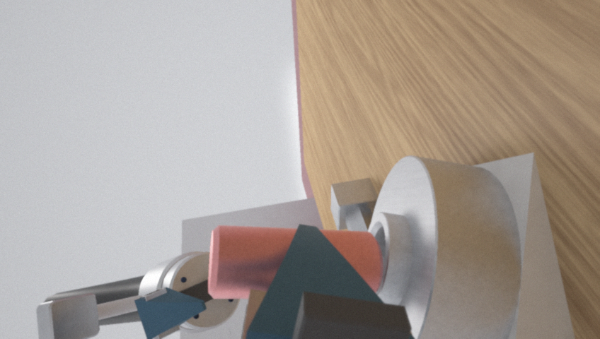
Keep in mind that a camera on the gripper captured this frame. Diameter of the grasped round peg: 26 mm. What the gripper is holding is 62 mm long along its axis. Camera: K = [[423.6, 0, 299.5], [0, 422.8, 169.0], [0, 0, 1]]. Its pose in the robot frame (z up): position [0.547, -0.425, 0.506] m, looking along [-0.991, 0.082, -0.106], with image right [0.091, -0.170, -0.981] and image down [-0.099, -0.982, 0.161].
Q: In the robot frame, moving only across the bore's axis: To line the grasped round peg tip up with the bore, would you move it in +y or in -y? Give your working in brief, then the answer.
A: Move down in the image ≈ -3.3 mm, along [0.07, -0.94, 0.32]
Move away from the camera ≈ 10.1 mm, along [-1.00, -0.07, 0.02]
y: -3.3 × -0.94 + 10.1 × -0.07 = 2.4 mm
Answer: +y
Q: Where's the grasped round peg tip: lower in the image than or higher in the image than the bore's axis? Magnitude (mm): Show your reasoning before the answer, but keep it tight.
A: Tip at [371, 264], bore at [373, 257]
Gap along the axis ≈ 3.6 mm
Pushed straight in, it lands at [380, 266]
Its miss has a component of 8.2 px down in the image
Scale that way ≈ 2.5 px/mm
Offset = 8.2 / 2.5 = 3.3 mm
Answer: Lower, 3.3 mm
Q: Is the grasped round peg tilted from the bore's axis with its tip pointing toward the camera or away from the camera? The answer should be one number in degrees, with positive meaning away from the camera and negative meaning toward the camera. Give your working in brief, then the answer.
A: If it were straight, the grasped round peg would be seen about 75° from end-on
It's seen about 67° from end-on
Its tail end leans 75 - 67 = 8° toward the camera, so its tip points away from the camera
Answer: 8
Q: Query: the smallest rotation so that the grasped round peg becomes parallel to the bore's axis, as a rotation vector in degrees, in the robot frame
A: [-6, -8, 3]
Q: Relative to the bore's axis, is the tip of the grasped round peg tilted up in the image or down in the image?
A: Up
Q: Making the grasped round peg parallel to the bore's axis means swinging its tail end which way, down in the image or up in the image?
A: Up
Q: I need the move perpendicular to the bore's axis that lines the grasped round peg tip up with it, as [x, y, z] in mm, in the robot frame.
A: [-10.3, 2.4, -0.8]
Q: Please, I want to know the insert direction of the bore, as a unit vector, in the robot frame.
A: [0.00, -0.32, -0.95]
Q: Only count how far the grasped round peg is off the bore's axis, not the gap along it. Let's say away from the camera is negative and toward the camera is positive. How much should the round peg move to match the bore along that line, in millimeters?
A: -10.1 mm
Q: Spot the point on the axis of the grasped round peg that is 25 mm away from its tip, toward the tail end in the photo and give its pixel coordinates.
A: [309, 263]
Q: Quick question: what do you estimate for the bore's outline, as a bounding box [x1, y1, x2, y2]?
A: [365, 226, 383, 289]
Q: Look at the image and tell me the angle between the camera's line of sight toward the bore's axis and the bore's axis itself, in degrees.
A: 74 degrees
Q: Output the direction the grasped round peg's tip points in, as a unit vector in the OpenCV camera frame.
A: [0.97, 0.07, 0.23]
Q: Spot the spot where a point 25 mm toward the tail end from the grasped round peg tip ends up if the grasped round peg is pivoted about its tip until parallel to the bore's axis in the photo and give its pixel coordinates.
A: [308, 255]
